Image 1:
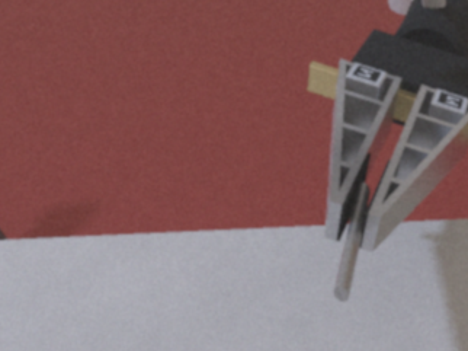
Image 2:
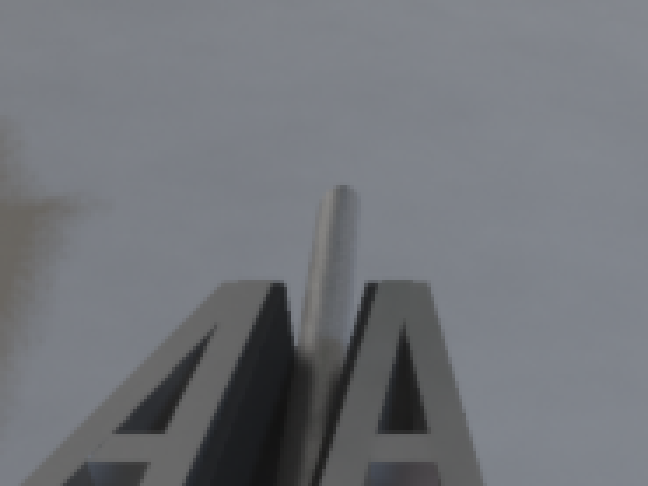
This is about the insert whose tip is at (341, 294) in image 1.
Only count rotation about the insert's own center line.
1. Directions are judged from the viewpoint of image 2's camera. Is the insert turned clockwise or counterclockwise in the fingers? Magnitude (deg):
clockwise, 21°
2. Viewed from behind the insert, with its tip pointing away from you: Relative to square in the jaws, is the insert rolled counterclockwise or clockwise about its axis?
clockwise
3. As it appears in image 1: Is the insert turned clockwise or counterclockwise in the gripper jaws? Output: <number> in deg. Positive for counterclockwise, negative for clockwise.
21
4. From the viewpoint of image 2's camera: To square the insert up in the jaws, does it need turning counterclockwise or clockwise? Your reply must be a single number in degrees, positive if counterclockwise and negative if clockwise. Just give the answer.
21
